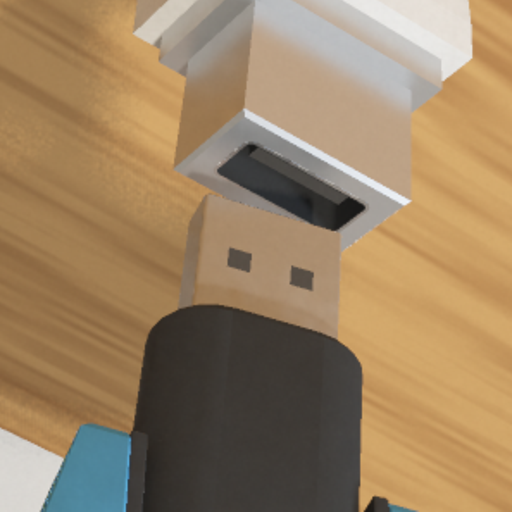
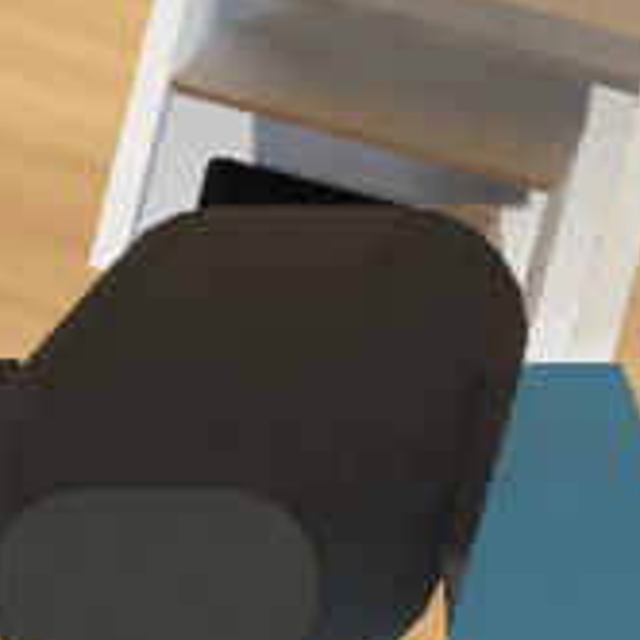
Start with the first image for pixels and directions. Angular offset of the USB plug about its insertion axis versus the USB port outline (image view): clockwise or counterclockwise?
counterclockwise

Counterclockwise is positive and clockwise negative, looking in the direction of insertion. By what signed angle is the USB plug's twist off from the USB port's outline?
+16°

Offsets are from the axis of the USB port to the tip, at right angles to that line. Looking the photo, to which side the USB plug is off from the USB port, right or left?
Left
